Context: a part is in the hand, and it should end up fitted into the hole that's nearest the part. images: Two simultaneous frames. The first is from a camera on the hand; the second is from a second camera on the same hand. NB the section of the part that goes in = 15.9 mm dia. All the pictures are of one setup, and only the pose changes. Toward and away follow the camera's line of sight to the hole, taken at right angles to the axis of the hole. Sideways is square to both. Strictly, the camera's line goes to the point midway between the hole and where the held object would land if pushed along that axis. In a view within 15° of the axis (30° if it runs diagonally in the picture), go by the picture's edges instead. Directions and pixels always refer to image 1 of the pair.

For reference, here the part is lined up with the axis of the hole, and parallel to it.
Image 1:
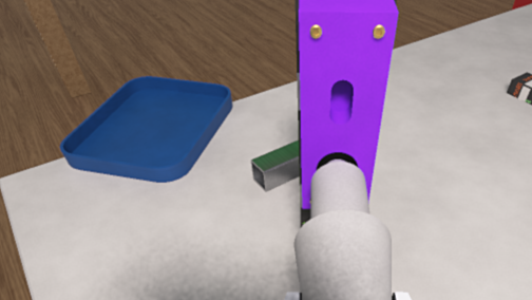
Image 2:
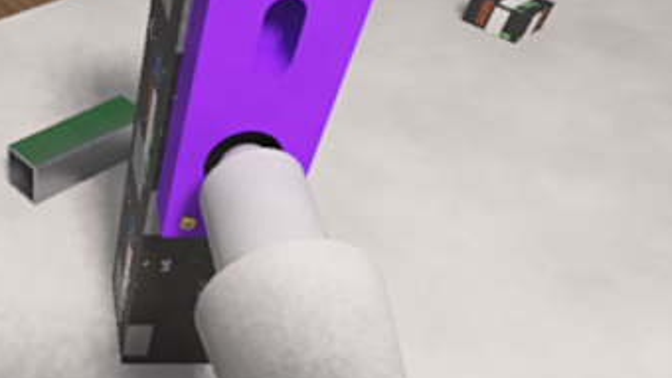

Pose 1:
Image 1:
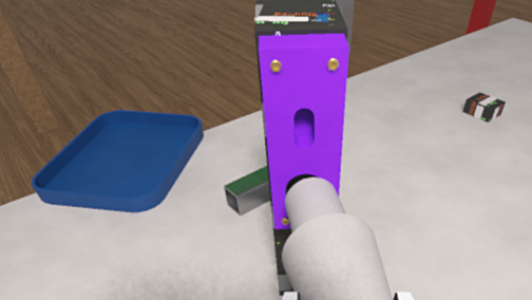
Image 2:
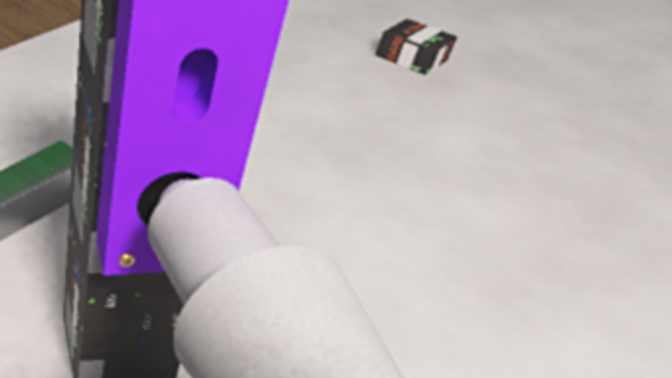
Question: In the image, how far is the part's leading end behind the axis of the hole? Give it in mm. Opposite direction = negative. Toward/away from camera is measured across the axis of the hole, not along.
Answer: -3.3

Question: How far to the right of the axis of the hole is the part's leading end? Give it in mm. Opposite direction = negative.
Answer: +1.0

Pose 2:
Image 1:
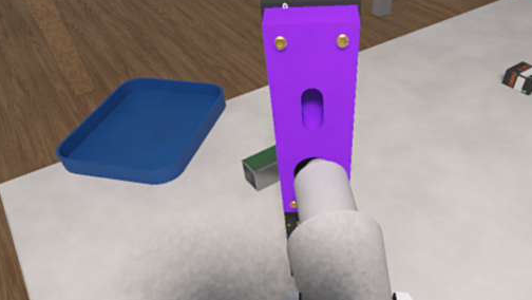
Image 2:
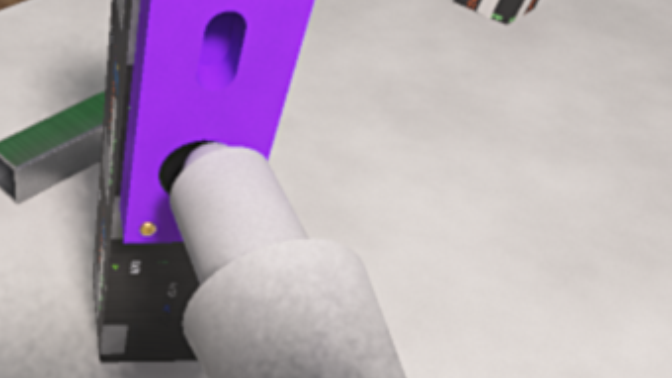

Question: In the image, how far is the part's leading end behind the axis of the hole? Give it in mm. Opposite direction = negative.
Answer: -3.7

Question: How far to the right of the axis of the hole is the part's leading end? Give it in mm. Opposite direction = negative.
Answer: +1.8

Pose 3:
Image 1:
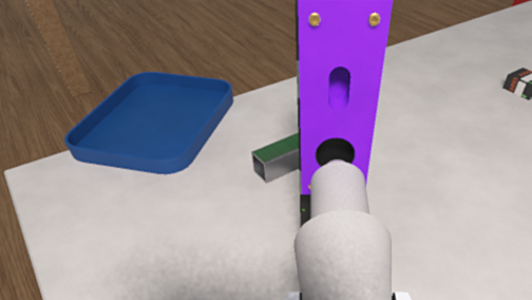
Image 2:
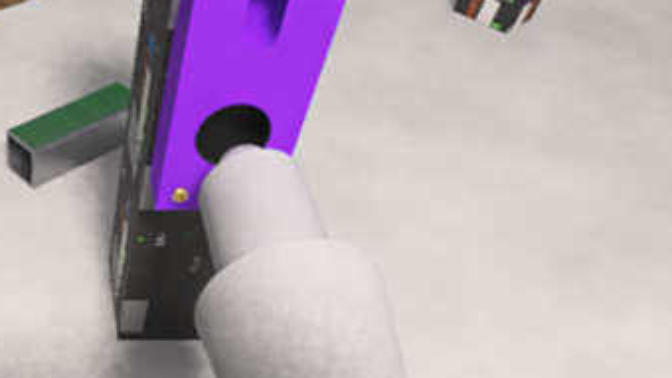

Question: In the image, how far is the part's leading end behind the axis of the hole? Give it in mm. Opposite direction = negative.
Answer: +0.2

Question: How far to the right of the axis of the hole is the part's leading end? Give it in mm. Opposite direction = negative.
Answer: +0.2

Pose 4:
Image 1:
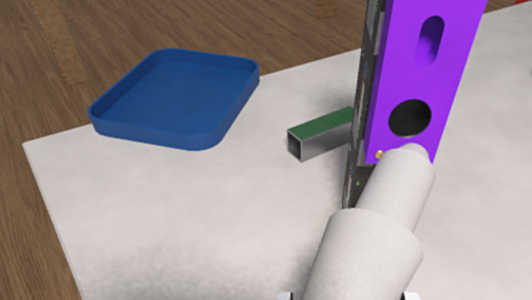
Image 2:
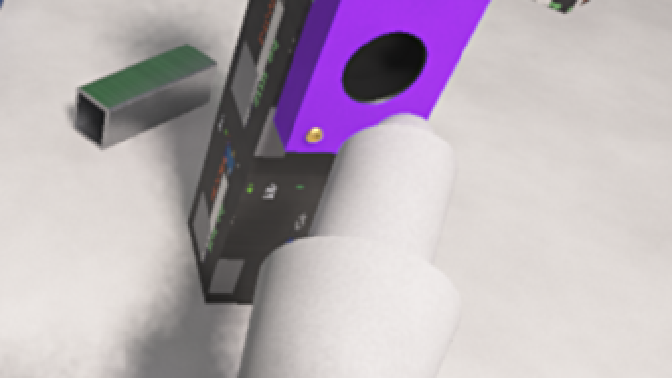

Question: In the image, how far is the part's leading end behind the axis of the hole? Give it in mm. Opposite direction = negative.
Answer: +1.9

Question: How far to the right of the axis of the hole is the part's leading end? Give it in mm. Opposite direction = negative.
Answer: -2.2

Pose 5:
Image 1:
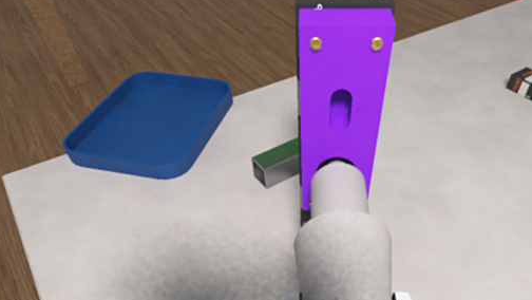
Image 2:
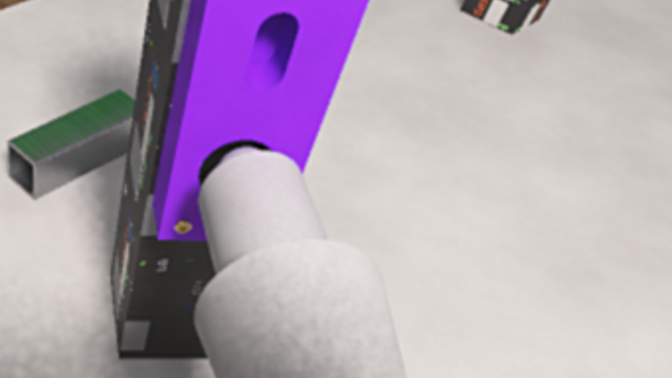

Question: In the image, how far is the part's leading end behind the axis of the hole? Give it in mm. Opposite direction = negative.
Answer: -3.2

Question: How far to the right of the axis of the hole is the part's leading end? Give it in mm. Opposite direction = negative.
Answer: +0.3
